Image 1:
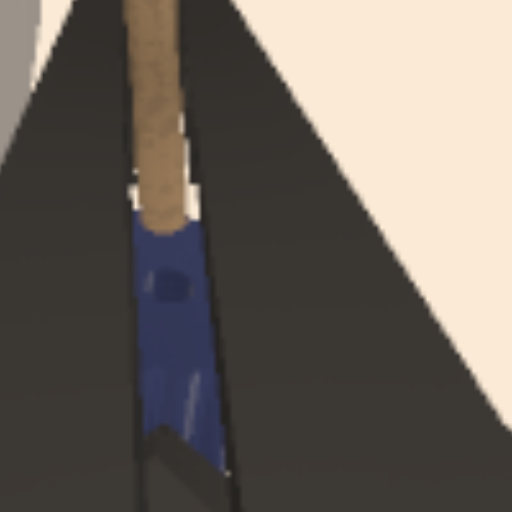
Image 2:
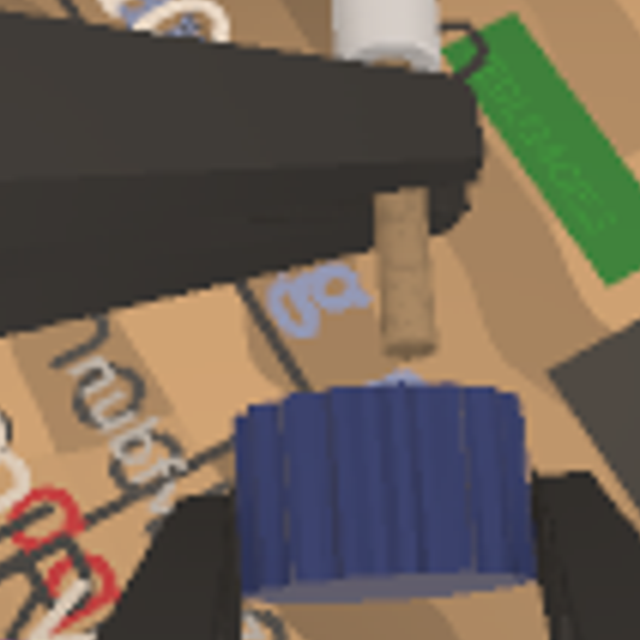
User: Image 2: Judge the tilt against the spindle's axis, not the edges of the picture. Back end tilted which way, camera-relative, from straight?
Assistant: Away from the camera.

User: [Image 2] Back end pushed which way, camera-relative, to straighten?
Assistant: Toward the camera.

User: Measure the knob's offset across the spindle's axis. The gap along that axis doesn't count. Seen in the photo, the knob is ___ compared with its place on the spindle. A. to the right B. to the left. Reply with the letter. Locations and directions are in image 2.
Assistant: B
